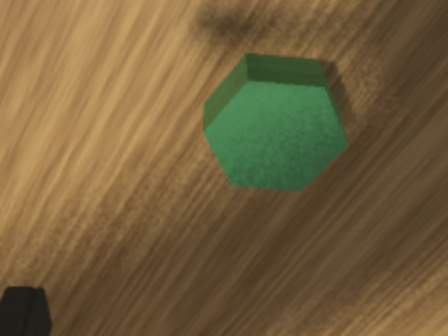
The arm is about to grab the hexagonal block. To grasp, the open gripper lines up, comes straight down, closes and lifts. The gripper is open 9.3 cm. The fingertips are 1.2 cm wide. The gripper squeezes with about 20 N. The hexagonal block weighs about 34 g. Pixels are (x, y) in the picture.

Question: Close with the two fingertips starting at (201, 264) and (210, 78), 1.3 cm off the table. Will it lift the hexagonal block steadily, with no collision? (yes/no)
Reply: no
